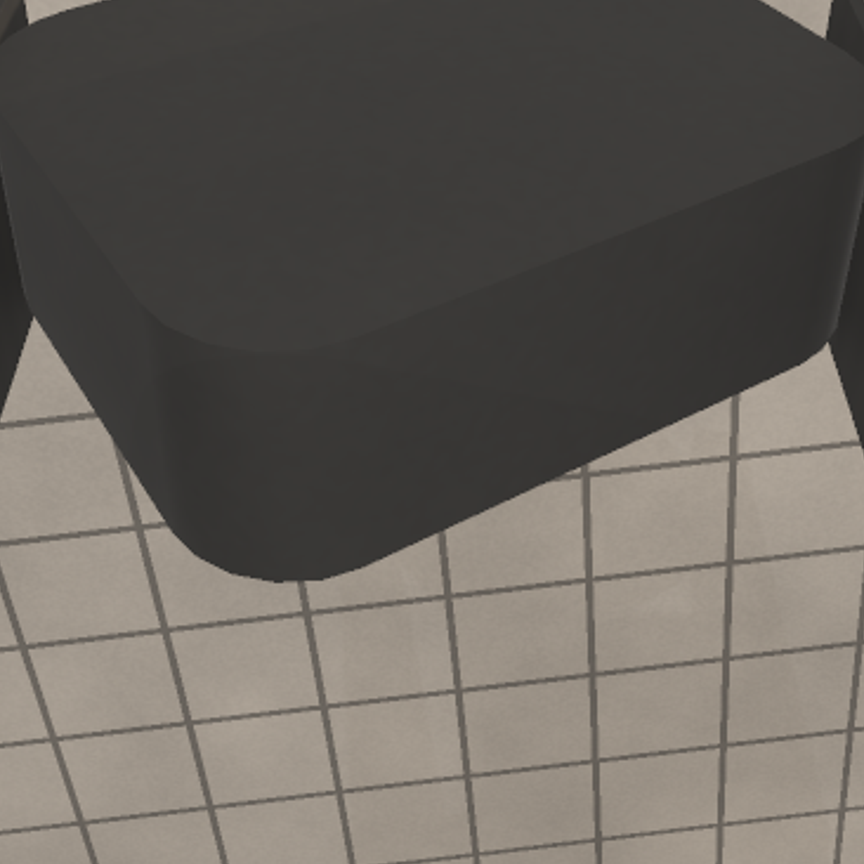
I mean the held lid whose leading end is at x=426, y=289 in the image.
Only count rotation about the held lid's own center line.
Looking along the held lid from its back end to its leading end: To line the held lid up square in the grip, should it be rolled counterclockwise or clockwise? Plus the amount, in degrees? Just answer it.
clockwise, 32°

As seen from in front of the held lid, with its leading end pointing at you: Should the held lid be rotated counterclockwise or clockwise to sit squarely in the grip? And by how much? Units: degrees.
counterclockwise, 32°

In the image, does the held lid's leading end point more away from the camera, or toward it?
away

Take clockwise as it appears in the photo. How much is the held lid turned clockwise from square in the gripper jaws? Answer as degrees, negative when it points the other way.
-32

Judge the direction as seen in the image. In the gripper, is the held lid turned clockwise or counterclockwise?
counterclockwise
